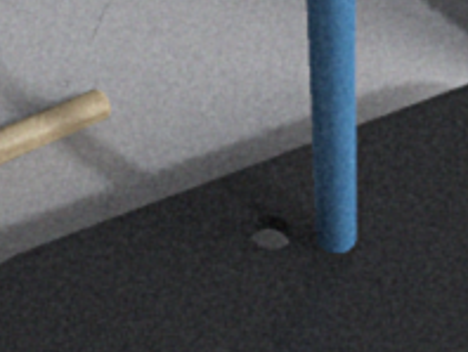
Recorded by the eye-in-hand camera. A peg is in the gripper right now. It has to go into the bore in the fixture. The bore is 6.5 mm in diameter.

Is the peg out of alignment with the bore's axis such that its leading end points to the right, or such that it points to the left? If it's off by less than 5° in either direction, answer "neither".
right
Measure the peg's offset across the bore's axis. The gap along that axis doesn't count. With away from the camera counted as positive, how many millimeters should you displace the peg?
0.9 mm
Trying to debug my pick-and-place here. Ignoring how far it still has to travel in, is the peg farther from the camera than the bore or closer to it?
Closer
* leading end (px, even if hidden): (336, 239)
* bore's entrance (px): (271, 232)
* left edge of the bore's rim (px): (251, 228)
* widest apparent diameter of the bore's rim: 41 px
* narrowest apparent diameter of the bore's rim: 33 px
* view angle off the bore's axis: 35.8°
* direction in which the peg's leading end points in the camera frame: [0.00, 0.64, 0.77]
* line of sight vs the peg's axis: 35.8°
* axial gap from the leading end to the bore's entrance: 0.0024 m
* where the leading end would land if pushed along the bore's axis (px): (334, 248)
